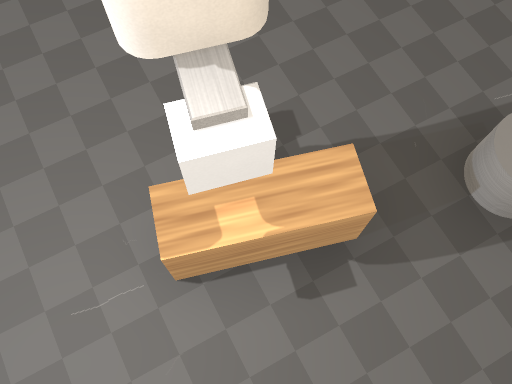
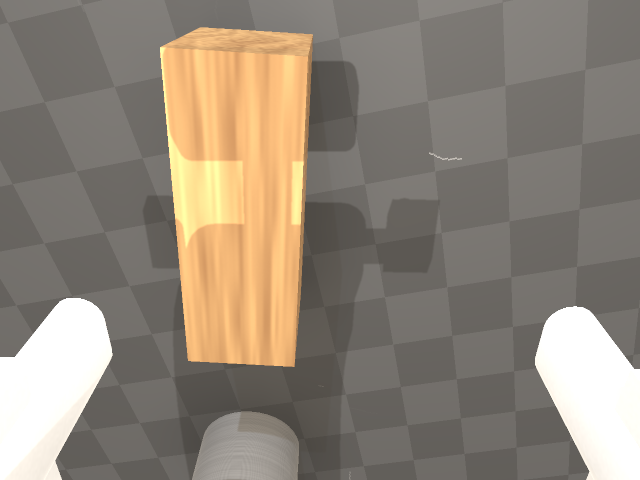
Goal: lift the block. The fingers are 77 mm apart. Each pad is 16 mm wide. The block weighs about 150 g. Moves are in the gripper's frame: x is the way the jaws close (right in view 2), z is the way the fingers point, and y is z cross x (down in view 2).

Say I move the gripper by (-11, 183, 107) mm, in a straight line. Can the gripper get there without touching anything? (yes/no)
no
